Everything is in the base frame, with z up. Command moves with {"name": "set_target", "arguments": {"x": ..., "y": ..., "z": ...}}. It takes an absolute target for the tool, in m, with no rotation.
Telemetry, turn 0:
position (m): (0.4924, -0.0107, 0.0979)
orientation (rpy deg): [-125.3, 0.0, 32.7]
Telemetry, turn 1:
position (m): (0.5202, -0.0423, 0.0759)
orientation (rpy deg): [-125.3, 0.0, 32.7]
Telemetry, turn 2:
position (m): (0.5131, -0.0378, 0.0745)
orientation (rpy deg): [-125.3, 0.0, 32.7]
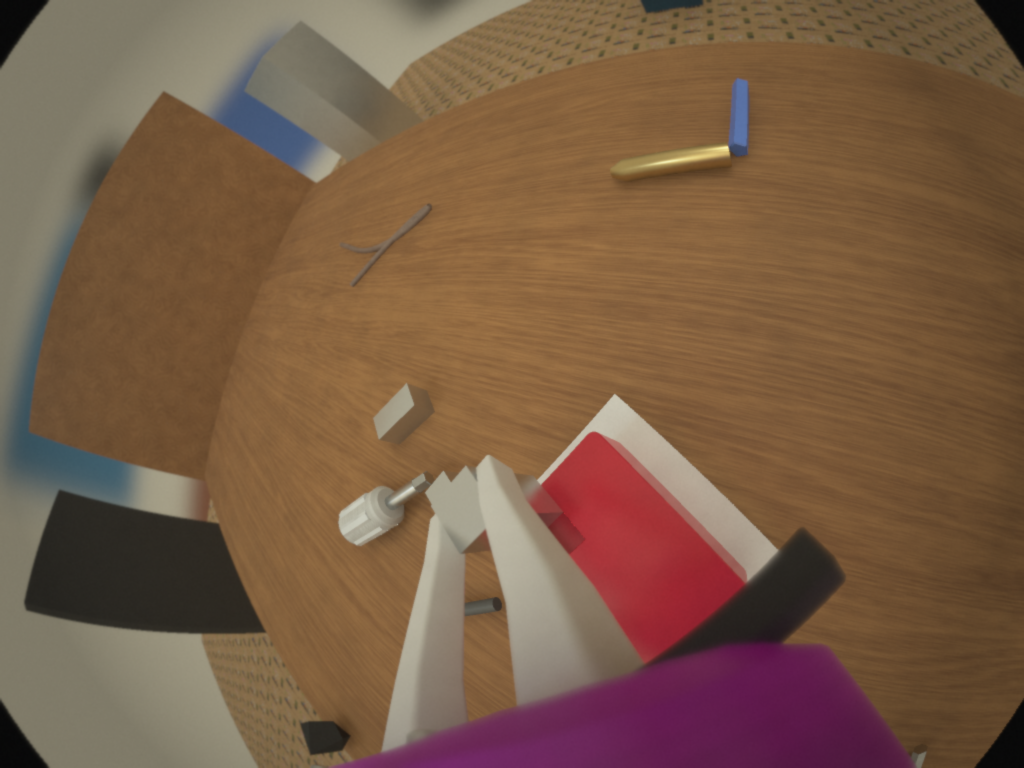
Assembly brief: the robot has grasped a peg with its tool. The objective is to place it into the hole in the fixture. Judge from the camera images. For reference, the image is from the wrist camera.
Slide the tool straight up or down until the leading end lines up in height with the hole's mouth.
{"name": "set_target", "arguments": {"x": 0.5131, "y": -0.0378, "z": 0.0659}}
